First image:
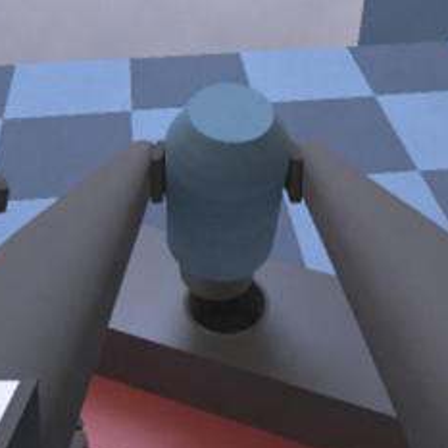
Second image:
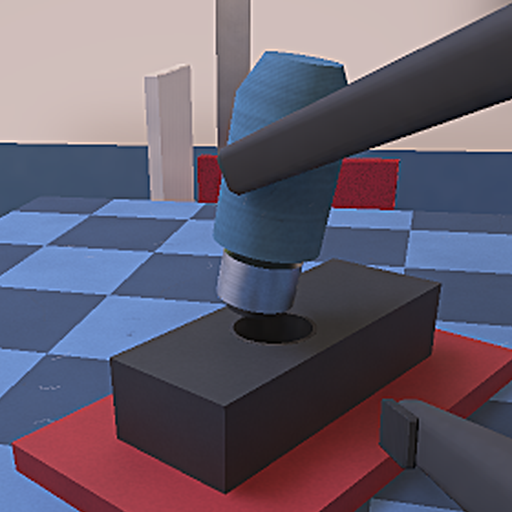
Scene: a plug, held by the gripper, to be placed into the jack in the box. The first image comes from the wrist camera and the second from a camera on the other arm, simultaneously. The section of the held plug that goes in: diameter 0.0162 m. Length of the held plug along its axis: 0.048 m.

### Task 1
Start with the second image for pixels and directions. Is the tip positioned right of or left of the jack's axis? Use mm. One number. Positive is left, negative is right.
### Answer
4.3
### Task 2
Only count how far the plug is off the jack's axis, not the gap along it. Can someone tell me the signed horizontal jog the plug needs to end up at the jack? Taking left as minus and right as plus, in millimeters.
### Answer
+4.3 mm
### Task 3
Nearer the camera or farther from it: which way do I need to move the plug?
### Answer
Farther from it.
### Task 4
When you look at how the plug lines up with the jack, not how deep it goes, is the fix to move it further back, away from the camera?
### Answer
Yes
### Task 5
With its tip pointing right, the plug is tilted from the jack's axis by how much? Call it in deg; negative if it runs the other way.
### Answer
-10
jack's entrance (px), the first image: (226, 302)
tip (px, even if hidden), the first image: (216, 273)
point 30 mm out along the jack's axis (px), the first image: (228, 195)
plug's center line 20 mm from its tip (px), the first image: (221, 216)
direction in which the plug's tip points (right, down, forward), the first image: [-0.05, 0.69, 0.72]
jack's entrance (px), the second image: (272, 327)
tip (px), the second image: (252, 307)
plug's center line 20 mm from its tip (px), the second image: (272, 213)
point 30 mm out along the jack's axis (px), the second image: (276, 183)
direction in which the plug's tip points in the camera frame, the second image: [-0.14, 0.85, 0.51]
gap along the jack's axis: 4.9 mm
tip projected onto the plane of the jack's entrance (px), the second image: (252, 328)
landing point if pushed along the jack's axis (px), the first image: (216, 288)
